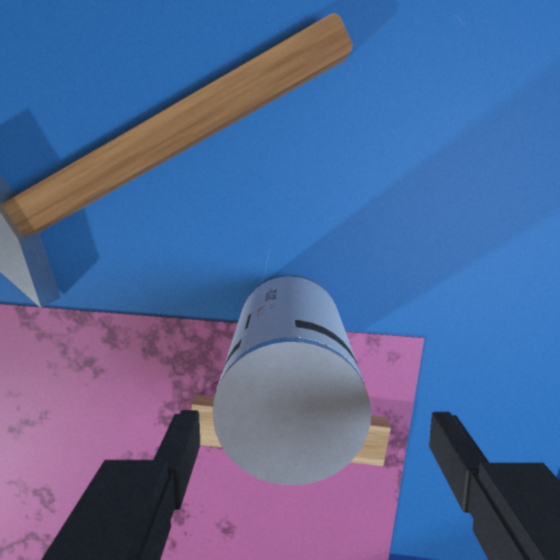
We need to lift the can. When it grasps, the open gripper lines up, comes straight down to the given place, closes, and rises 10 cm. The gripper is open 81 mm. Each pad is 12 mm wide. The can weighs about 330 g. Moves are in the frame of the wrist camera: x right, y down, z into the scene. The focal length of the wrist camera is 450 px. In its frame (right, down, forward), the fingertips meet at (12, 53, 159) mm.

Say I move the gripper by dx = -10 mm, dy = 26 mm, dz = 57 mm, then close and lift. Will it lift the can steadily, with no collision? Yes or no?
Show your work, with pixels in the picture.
Open fingertips: (201, 443) and (369, 444)
Their height above the table: 99 mm
Way in: clear.
The fingers overlap it by 23 mm from their tips.
They meet a corner or a slope.
That's too steep for friction to hold.
Answer: No

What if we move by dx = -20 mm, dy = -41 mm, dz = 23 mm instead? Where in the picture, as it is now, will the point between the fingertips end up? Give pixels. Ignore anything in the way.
(261, 309)

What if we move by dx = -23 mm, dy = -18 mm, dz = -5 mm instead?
(247, 380)

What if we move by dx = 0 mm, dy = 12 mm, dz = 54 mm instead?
(305, 415)

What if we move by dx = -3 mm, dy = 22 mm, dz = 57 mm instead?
(299, 434)

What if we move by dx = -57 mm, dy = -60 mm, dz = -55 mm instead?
(86, 247)

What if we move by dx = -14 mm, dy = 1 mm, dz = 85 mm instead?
(277, 378)

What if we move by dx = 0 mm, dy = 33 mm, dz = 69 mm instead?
(304, 448)

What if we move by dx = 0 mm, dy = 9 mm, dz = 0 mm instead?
(314, 454)
